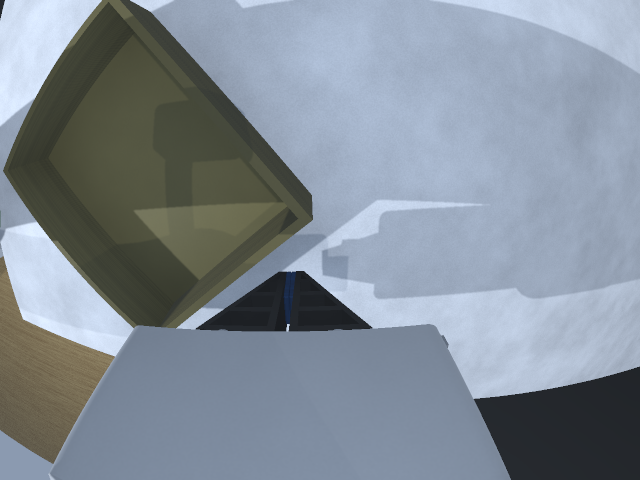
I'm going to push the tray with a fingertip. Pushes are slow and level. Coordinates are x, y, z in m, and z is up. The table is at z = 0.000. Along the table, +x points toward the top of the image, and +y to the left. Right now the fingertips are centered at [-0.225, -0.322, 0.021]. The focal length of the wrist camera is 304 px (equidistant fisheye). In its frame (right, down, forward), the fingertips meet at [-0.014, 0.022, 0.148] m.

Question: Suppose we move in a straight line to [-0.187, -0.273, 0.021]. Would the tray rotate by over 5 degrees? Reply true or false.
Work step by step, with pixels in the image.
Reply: The push goes from [292, 284] to [184, 211].
In the image, it goes mostly left.
The center of mass is at [140, 174]. Projected to the push's height, it's at [132, 177].
The push's line passes through the center of mass.
Pushing left, through the center of mass, slides it with almost no turn.
Answer: false
